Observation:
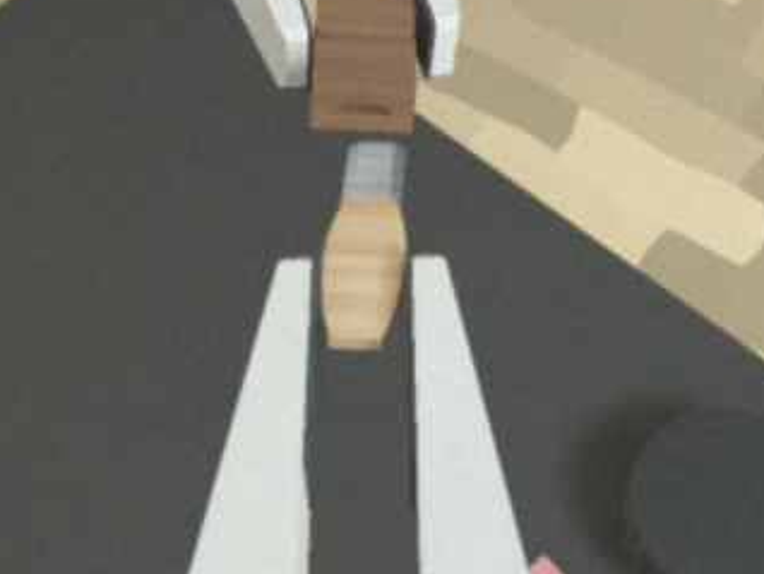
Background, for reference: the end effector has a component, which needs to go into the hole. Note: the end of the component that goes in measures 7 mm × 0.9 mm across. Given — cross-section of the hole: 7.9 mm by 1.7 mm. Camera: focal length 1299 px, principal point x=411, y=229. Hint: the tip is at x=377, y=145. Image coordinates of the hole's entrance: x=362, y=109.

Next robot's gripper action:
Swing the component's tail end 4° to the right, pivoting on its tip. Roll it 5° clockwise, as seen from its tail end. Move the component 1.8 mm to the left and 2.9 mm away from the viewer. Then slide it straight in.
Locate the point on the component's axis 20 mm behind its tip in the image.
x=363, y=265
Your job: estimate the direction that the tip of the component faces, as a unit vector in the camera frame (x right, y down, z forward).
[0.06, -0.72, 0.69]
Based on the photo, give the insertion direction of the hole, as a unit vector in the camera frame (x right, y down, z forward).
[-0.02, -0.72, 0.69]
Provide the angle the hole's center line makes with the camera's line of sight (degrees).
41
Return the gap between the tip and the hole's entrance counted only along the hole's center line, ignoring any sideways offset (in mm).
10.1
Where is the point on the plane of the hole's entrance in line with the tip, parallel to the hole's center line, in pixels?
x=377, y=92
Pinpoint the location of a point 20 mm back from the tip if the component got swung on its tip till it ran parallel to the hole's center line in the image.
x=377, y=265
